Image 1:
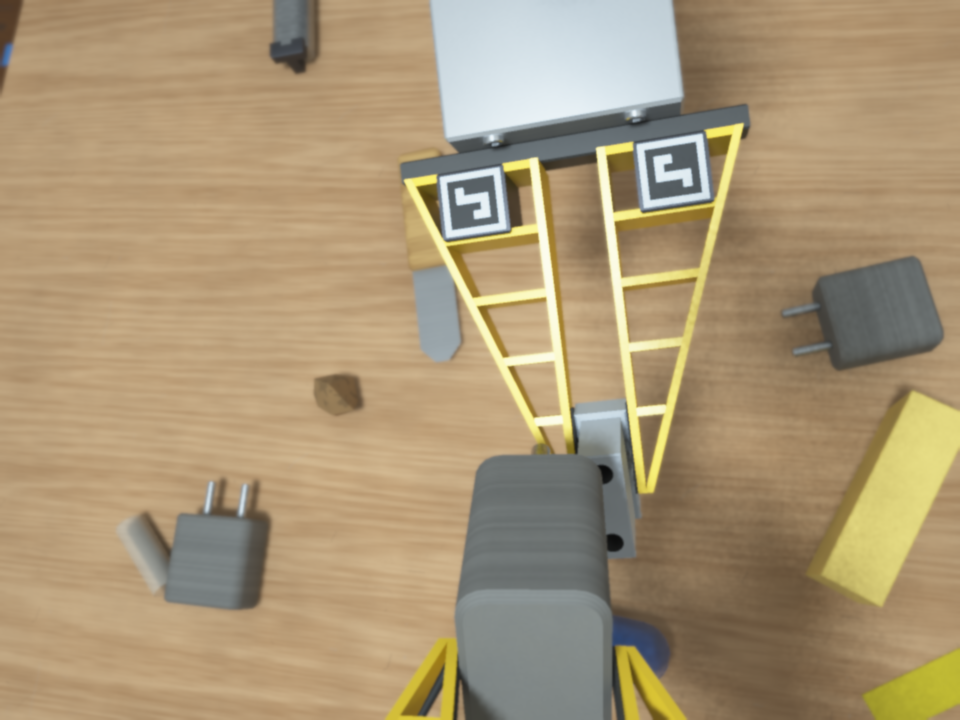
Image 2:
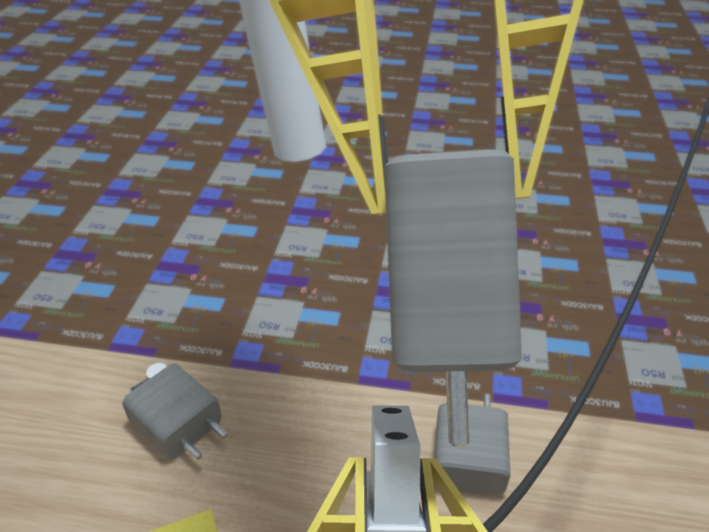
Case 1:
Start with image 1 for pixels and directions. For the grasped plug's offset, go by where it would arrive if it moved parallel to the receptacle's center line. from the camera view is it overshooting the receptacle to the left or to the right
to the left

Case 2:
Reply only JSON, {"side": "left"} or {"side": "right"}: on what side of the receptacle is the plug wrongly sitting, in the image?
{"side": "left"}

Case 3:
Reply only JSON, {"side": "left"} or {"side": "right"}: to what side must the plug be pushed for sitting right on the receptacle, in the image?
{"side": "right"}

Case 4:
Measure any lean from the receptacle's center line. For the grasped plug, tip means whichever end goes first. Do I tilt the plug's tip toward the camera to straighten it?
No.

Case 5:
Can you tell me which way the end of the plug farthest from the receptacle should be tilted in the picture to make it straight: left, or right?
Left

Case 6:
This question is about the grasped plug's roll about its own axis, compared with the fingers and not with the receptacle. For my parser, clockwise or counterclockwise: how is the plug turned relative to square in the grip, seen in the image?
counterclockwise

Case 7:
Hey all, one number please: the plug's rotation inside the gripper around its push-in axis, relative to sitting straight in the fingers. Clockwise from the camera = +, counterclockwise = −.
-5°

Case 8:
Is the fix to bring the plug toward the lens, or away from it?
Away from the lens, 5.4 mm.

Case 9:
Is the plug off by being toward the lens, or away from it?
Toward the lens, 5.4 mm.

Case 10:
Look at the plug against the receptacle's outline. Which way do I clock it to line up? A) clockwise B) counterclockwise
B

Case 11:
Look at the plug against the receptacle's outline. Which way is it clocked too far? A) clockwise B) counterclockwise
A
